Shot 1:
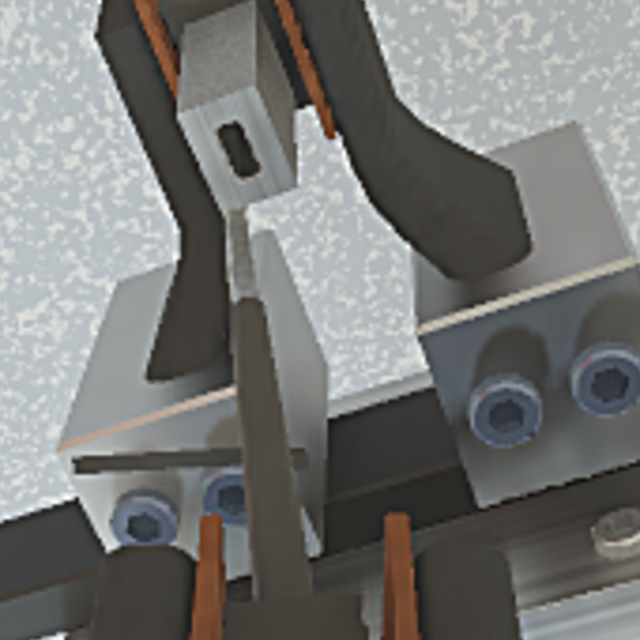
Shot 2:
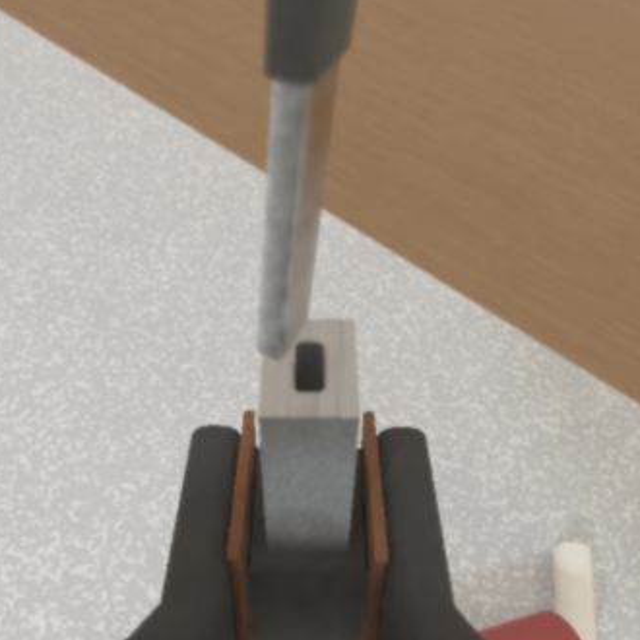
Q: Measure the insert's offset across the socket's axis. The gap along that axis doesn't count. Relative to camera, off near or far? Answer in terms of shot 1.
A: Far
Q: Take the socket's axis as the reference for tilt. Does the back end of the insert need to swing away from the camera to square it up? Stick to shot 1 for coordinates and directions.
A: Yes
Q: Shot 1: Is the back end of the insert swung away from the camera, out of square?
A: No
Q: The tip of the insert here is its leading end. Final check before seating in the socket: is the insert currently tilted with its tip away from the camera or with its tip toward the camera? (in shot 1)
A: It is tilted with its tip 5° away from the camera.
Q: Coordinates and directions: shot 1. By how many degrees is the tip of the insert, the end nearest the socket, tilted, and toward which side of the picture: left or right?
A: 4° to the left
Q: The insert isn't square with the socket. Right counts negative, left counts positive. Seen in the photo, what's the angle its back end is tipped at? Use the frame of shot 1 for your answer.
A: -4°
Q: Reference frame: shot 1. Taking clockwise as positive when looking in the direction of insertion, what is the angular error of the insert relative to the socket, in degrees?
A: 21°
